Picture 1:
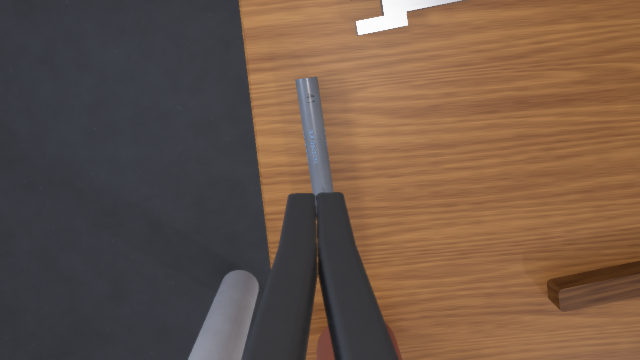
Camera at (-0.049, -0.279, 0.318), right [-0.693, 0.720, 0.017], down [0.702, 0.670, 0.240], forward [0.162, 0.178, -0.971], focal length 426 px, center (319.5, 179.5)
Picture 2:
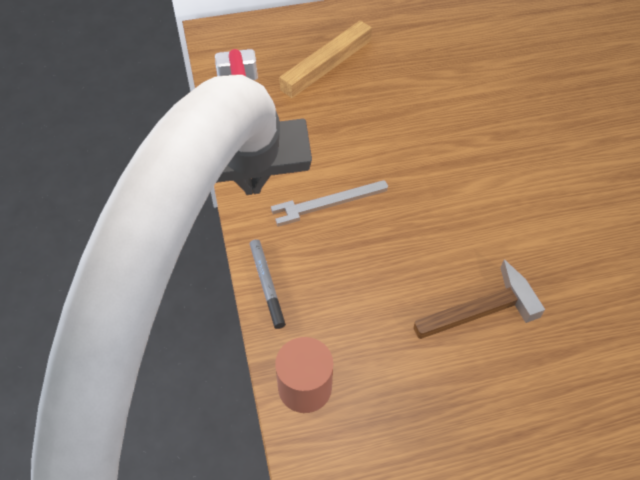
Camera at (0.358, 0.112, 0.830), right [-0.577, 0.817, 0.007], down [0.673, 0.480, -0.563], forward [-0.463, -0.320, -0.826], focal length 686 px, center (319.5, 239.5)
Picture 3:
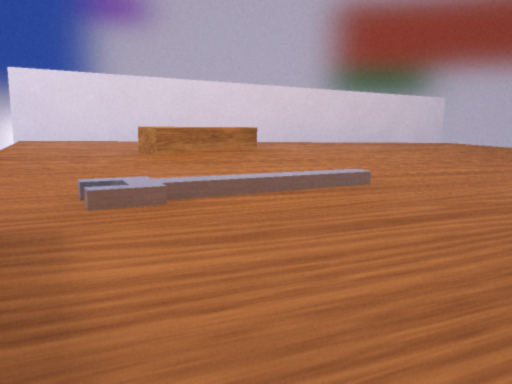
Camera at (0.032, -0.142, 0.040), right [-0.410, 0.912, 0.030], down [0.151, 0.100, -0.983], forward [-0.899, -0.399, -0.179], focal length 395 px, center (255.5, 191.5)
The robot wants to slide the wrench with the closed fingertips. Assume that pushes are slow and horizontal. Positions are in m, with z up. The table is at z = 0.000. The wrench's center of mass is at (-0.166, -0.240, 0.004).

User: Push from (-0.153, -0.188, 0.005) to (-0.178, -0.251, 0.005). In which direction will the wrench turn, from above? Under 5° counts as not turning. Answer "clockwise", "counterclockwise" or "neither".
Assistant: counterclockwise
